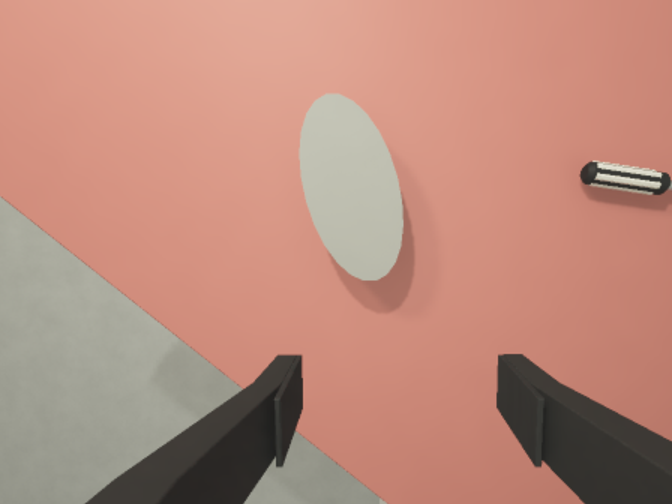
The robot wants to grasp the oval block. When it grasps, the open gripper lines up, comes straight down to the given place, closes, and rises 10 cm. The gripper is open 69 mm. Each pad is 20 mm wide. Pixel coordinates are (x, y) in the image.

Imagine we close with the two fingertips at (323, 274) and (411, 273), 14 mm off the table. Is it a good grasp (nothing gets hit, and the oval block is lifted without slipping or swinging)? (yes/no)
no
